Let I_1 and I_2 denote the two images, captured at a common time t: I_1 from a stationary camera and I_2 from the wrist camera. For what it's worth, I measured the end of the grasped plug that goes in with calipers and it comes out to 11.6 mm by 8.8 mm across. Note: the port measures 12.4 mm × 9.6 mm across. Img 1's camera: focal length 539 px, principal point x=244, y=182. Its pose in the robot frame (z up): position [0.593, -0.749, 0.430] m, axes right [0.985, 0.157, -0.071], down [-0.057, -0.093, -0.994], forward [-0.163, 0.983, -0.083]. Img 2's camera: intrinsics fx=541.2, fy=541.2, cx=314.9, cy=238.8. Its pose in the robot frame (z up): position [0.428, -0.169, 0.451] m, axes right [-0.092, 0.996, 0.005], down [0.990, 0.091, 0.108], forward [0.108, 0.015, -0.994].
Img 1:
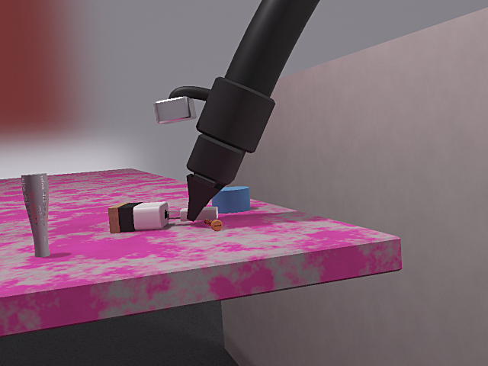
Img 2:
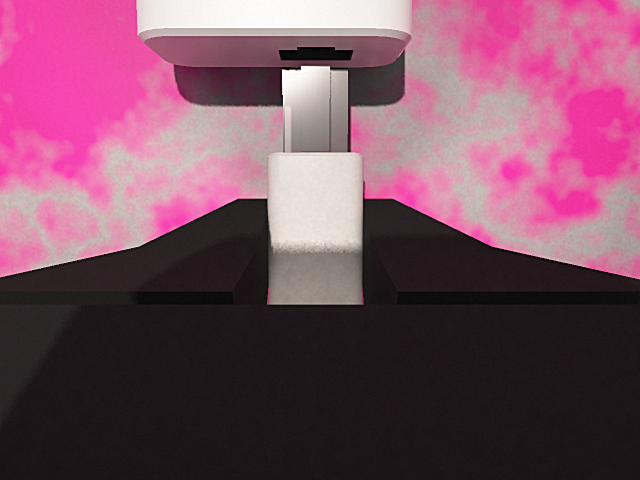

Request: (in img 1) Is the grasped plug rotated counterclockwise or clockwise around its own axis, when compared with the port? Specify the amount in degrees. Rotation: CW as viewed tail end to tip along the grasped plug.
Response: 0 degrees
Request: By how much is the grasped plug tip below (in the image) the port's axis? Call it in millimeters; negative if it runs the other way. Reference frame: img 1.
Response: 1.1
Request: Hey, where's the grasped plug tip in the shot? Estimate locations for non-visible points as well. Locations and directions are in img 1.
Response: x=168, y=215
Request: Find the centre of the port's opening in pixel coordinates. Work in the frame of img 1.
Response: x=165, y=215
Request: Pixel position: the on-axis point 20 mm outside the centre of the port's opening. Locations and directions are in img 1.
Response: x=183, y=213
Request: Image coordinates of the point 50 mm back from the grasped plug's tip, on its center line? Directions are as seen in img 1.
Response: x=212, y=213
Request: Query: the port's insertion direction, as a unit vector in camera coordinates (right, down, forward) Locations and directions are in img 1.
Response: [-1.00, 0.07, 0.07]
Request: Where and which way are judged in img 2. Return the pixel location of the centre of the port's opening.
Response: x=315, y=55
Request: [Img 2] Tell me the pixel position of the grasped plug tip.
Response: x=315, y=71
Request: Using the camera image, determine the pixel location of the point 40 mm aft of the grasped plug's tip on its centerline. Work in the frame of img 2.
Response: x=315, y=286
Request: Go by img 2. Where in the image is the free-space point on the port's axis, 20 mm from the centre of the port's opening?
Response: x=315, y=167
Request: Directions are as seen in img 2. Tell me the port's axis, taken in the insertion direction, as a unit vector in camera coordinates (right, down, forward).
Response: [0.00, -0.99, -0.11]
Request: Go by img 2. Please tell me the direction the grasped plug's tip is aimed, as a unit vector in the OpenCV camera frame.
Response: [0.00, -0.99, -0.11]
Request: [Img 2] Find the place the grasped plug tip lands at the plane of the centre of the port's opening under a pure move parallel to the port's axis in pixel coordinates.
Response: x=315, y=56
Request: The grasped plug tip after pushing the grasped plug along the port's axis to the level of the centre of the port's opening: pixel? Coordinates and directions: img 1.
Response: x=165, y=215
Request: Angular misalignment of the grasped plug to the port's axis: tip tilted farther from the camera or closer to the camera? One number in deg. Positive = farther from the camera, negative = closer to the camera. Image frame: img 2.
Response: 0
